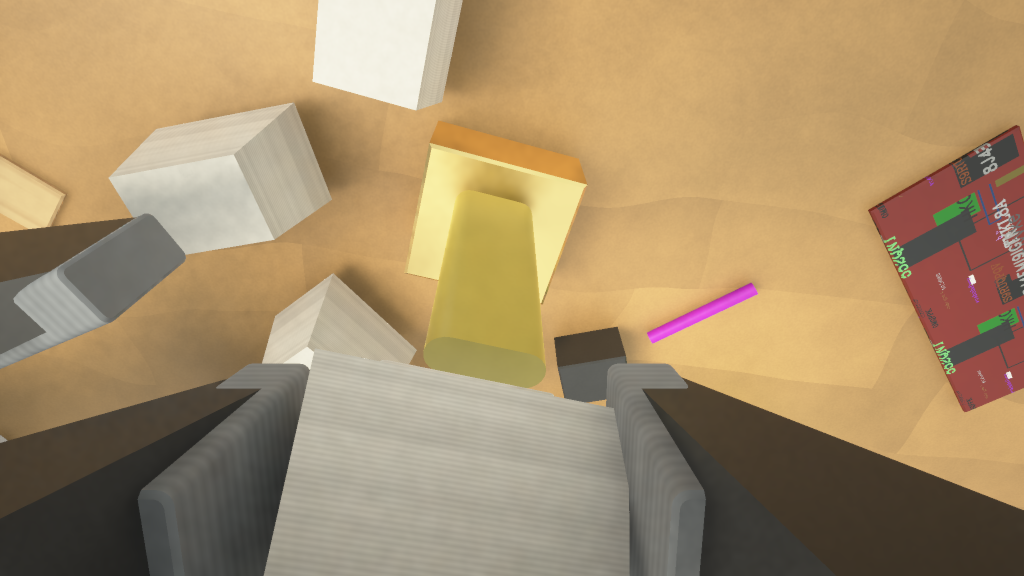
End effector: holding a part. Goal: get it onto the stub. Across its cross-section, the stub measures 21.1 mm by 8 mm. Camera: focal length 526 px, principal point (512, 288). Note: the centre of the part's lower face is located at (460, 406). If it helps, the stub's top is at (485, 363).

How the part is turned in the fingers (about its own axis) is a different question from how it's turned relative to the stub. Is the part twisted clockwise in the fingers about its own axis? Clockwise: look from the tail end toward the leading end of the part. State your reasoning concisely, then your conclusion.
Across its leading end, its midline runs from (374, 390) to (543, 422)
Square in the fingers, that would run from (374, 406) to (547, 406)
So it's rolled about 15° clockwise
So: yes

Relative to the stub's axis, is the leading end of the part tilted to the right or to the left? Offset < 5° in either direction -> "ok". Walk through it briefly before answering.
Leading end at (460, 406)
20 mm back along its center line: (446, 529)
If it were straight, that would be at (447, 530)
The difference has a component of 1.2 px to the left
At about 8.51 px/mm, that's 1.2 / 8.51 = 0.1 mm
Its tail end leans asin(0.1 / 20) = 0° that way
So: ok

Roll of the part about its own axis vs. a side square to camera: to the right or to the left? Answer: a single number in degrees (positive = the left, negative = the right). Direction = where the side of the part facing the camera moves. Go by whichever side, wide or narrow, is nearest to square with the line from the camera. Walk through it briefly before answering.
Across its leading end, its midline runs from (374, 390) to (543, 422)
Square to the camera, that would run from (373, 398) to (545, 414)
So it's rolled about 7° to the right
So: -7

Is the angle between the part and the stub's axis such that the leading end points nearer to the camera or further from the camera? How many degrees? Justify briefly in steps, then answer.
If it were straight, the part would be seen about 46° from end-on
It's seen about 45° from end-on
Its tail end leans 46 - 45 = 1° nearer to the camera, so its leading end points further from the camera
So: further, 1°

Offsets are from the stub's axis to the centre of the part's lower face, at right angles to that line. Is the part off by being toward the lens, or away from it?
Toward the lens, 0.7 mm.

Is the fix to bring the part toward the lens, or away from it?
Away from the lens, 0.7 mm.
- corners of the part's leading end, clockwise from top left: (380, 357), (556, 392), (531, 450), (369, 420)
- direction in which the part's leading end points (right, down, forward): [0.00, -0.53, 0.85]
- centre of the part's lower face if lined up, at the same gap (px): (482, 411)
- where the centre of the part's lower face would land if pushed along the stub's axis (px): (465, 358)
